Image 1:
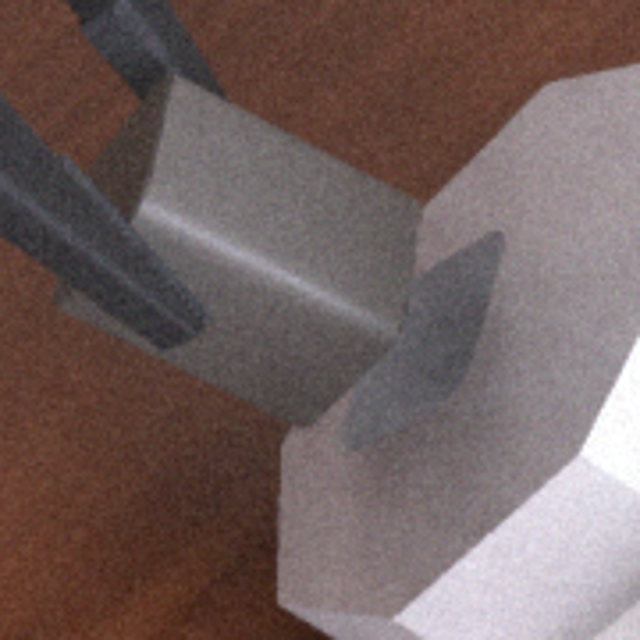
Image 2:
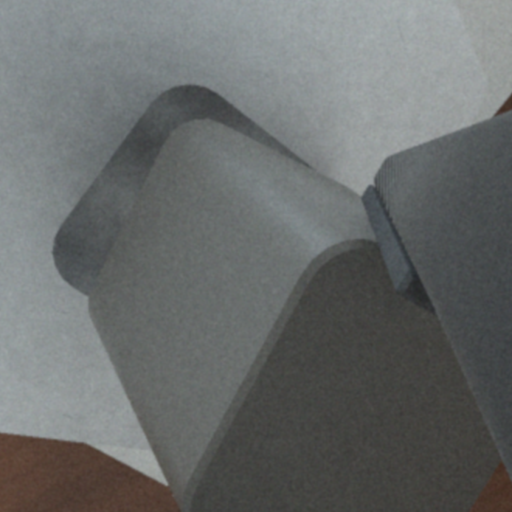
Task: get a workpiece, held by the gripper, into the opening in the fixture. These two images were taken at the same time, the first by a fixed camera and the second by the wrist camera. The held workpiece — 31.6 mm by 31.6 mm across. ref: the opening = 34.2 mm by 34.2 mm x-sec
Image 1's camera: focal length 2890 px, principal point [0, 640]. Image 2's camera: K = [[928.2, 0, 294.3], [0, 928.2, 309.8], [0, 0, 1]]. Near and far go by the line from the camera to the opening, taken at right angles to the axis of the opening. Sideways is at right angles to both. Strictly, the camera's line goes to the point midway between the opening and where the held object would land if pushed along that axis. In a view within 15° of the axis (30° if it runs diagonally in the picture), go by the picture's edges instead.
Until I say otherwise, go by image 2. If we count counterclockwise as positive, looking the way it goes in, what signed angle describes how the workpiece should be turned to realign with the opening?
-10°
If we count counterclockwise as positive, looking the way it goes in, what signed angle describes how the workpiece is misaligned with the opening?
10°
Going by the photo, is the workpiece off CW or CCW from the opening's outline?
It's off 10° CCW.
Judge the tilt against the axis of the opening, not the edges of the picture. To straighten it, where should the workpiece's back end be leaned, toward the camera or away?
It should be leaned toward the camera.
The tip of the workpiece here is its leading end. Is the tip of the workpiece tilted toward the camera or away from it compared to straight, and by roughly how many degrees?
Toward the camera, 5°
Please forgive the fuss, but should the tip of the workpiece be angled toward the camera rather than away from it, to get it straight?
No
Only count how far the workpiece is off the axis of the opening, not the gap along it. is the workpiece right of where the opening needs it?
yes
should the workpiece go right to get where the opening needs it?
no
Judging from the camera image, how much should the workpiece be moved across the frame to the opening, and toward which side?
1.4 mm toward the left
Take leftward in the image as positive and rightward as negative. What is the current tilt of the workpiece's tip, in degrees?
5°
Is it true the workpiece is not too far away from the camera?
No
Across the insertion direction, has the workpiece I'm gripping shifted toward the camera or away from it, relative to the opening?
It has shifted away from the camera.
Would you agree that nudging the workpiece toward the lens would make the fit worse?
No
